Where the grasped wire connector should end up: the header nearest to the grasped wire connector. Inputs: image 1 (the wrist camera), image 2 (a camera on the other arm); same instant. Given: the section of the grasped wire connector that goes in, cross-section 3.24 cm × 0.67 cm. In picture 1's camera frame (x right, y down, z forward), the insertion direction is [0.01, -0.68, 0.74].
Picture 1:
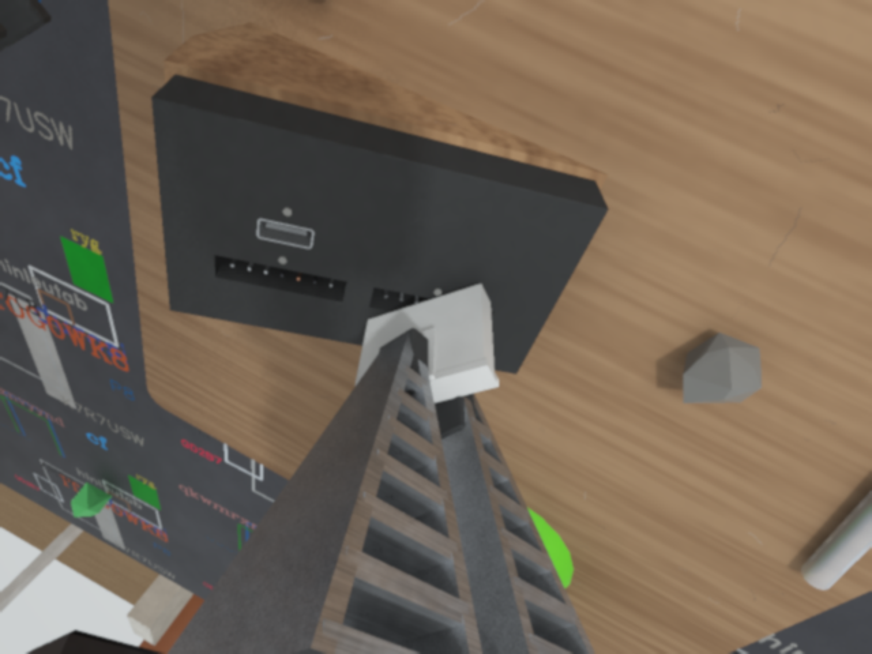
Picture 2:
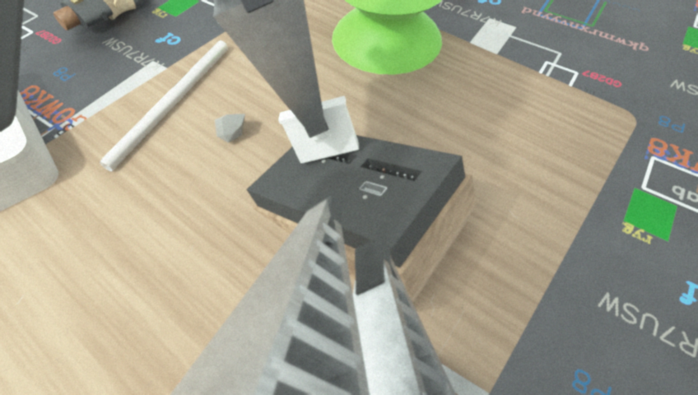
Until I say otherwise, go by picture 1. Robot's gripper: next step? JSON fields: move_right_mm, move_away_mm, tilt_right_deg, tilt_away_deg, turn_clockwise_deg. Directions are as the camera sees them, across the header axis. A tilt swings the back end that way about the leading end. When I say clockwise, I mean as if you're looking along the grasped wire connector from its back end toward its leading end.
{"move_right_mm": 1.0, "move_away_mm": 1.8, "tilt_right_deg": 2, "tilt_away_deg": 1, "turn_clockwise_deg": 39}
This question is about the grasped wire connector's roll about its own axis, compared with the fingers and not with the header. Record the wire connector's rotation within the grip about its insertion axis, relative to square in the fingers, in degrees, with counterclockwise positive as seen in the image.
-15°
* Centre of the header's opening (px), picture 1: [431, 309]
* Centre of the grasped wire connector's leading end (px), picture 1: [427, 310]
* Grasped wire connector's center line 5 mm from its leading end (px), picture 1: [426, 323]
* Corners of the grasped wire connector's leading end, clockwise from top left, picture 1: [368, 319], [481, 282], [490, 301], [379, 335]
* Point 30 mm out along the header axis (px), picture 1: [431, 396]
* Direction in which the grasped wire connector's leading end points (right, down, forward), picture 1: [0.05, -0.67, 0.74]
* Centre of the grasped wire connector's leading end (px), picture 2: [329, 152]
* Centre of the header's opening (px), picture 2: [331, 154]
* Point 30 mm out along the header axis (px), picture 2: [310, 108]
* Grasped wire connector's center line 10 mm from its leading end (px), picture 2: [323, 138]
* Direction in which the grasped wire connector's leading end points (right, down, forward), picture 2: [0.28, 0.69, 0.67]
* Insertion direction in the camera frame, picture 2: [0.31, 0.70, 0.64]
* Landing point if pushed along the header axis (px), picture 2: [331, 156]
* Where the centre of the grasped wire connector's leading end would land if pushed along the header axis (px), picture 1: [428, 304]
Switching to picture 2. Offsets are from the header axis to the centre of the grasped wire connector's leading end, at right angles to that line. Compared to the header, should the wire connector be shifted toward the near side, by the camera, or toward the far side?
Toward the far side, 2.0 mm.
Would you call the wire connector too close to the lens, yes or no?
Yes
